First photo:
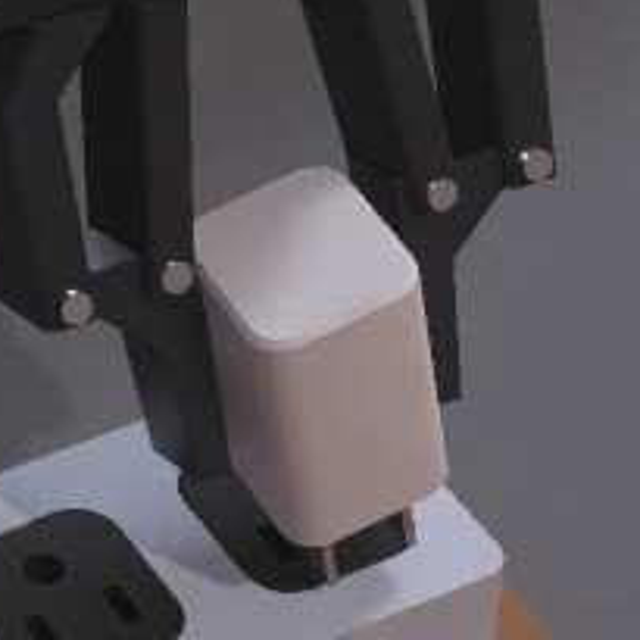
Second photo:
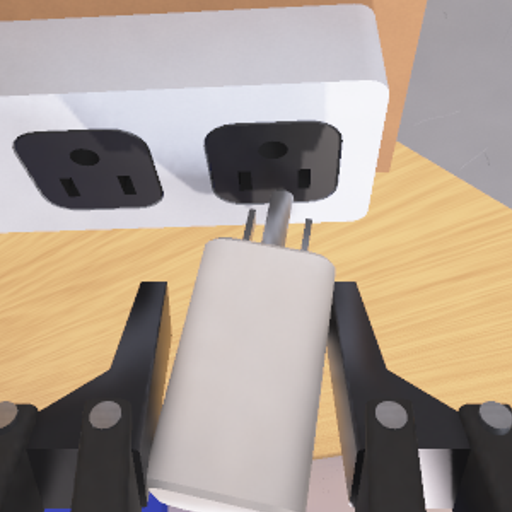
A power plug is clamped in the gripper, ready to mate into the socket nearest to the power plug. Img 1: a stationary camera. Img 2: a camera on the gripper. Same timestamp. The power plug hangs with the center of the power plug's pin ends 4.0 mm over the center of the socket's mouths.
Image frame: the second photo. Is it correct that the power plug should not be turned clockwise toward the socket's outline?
Yes
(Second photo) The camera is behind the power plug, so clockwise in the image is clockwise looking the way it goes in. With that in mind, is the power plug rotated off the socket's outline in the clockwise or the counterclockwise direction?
It's rotated off in the clockwise direction.
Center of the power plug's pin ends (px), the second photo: [281, 208]
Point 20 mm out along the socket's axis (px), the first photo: [303, 405]
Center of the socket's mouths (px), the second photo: [273, 166]
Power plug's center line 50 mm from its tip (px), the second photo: [234, 455]
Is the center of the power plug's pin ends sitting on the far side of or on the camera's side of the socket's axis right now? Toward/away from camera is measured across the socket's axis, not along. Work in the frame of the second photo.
Far side
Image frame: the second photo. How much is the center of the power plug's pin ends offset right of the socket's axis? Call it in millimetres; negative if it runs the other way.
1.3
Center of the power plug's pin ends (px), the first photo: [344, 528]
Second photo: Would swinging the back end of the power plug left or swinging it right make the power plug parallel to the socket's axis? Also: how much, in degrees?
Right, 11°
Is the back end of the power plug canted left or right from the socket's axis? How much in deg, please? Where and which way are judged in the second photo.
Left, 11°
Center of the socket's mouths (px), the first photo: [295, 505]
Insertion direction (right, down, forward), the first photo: [0.04, 0.82, 0.57]
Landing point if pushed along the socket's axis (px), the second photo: [280, 192]
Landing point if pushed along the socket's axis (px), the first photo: [342, 548]
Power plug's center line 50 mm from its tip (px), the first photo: [303, 294]
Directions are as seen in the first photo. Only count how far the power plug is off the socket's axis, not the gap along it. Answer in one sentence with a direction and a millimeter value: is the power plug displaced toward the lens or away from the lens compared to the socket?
It is displaced 7.6 mm toward the lens.
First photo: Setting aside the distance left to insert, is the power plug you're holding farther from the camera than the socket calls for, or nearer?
Nearer
